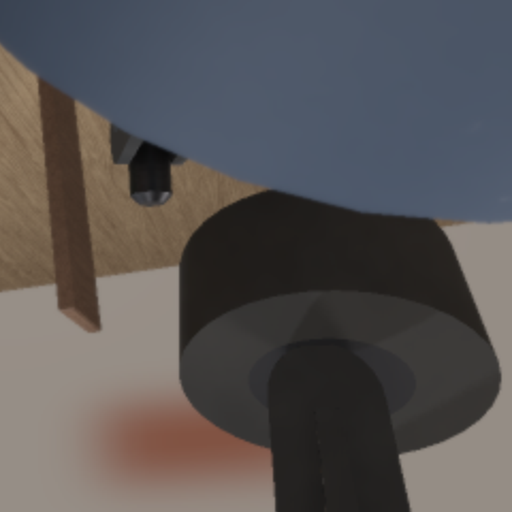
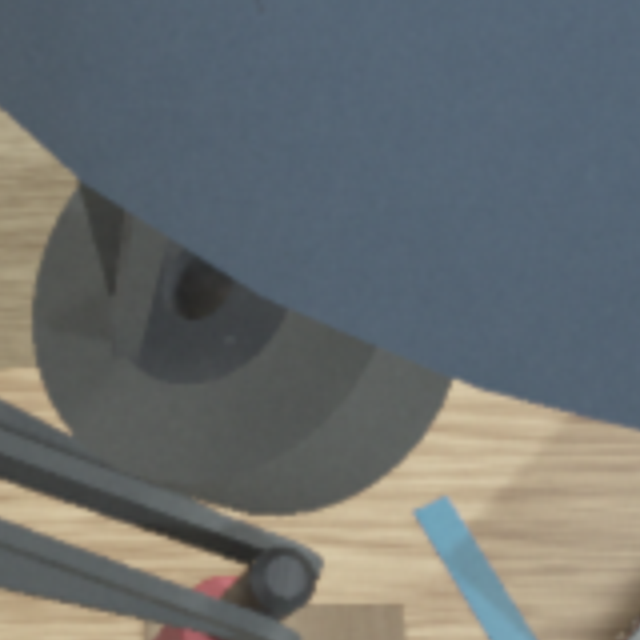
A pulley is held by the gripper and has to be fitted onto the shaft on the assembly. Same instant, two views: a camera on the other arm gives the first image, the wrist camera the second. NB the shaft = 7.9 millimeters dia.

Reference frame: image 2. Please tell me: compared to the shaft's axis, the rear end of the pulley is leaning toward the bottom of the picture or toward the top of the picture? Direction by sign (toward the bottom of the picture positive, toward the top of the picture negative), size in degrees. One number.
-0.5

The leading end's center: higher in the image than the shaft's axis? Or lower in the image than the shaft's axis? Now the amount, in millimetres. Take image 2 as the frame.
Higher, 25.5 mm

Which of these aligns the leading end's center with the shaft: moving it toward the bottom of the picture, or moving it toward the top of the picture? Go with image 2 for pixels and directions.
Down

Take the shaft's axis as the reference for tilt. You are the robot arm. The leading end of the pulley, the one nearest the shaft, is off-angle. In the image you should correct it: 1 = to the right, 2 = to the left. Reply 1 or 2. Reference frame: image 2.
2
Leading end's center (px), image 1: (309, 273)
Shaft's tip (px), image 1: (151, 203)
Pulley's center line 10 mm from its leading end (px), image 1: (318, 323)
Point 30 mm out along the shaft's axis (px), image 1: (162, 374)
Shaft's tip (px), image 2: (285, 576)
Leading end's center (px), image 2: (282, 335)
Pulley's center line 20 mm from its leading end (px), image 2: (200, 283)
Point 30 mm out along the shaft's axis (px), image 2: (340, 530)
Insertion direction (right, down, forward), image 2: [0.02, 0.37, 0.93]
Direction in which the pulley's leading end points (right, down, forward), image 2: [0.58, 0.31, 0.75]
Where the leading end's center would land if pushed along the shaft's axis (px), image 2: (263, 371)
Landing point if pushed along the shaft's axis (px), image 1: (298, 192)

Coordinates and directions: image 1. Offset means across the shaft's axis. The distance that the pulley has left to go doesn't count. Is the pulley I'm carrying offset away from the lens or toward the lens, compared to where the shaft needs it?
It's offset toward the lens.

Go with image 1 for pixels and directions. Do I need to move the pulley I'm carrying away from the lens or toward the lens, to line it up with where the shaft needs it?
I need to move it away from the lens.
